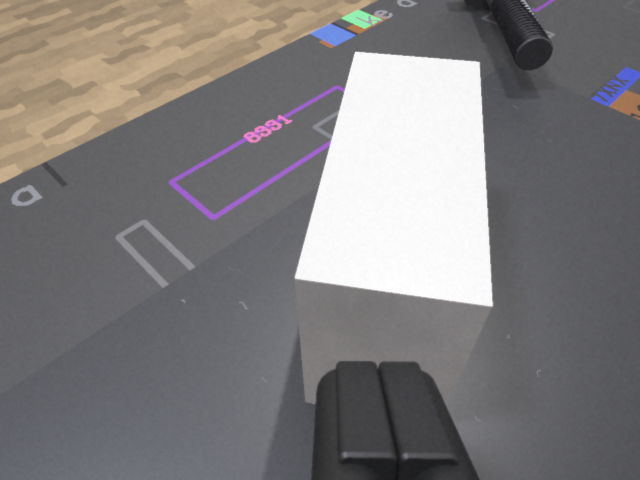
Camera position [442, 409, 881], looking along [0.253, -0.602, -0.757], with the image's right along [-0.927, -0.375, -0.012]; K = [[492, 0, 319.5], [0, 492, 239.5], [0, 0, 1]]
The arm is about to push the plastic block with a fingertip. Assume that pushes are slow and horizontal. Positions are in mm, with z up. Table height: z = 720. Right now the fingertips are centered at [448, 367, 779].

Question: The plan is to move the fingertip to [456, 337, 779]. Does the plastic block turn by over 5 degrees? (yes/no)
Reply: no

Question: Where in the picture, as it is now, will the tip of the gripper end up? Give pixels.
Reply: [380, 291]
